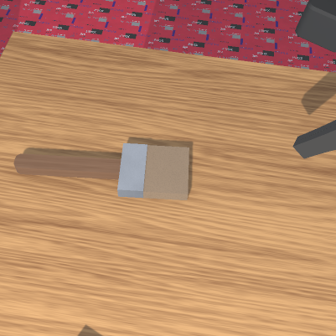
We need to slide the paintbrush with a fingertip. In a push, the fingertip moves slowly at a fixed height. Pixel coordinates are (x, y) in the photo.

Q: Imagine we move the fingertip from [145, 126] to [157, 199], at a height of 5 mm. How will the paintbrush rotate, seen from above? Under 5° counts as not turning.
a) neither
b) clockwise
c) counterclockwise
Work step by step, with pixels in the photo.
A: In the photo, it goes mostly down.
The center of mass is at [123, 169].
The push's line passes right of the center of mass.
Pushing down, right of the center of mass, turns it clockwise.
Answer: b
